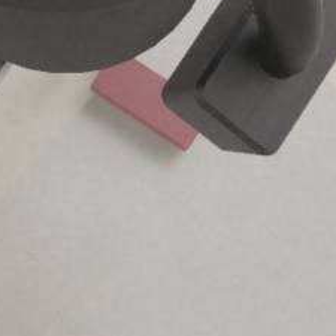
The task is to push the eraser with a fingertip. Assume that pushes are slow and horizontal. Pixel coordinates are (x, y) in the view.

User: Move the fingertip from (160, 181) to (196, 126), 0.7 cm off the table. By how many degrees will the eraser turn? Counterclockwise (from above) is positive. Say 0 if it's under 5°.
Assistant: 25
